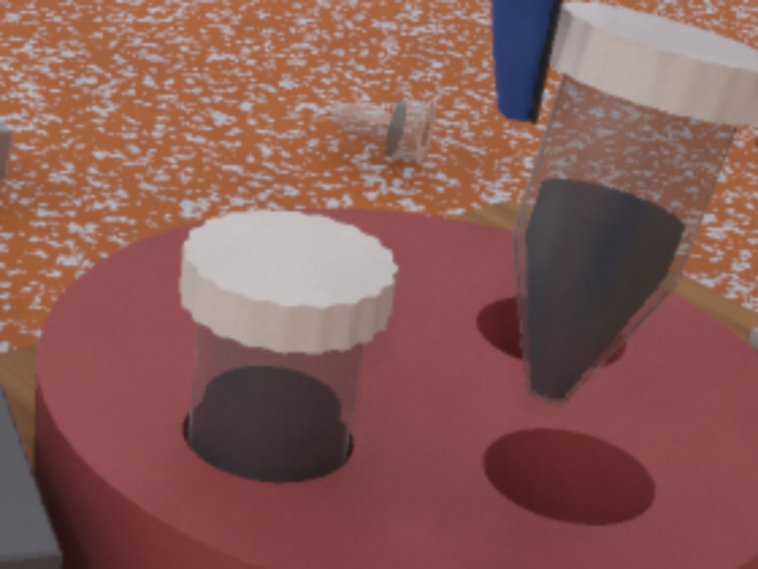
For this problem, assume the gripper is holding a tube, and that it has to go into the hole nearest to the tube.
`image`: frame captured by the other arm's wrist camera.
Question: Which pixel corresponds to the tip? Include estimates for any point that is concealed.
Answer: (545, 396)
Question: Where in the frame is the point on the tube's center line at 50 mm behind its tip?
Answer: (644, 115)
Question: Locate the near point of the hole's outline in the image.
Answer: (558, 520)
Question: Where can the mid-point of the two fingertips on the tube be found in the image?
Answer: (646, 134)
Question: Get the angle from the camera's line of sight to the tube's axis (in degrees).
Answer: 70°
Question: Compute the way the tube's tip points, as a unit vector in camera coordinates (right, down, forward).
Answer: [-0.23, 0.86, 0.45]
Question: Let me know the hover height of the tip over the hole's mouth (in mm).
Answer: 14 mm
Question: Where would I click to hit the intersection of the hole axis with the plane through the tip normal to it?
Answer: (586, 406)
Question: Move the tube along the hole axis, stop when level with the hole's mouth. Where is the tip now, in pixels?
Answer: (529, 464)
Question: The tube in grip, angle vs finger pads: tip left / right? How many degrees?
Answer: left, 7°
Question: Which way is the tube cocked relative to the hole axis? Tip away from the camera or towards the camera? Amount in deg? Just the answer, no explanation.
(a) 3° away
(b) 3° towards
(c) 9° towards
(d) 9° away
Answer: c
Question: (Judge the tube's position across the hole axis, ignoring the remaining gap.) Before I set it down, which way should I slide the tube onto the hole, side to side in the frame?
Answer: Right
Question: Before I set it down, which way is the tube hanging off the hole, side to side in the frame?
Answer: Left
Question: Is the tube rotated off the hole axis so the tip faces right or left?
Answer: left
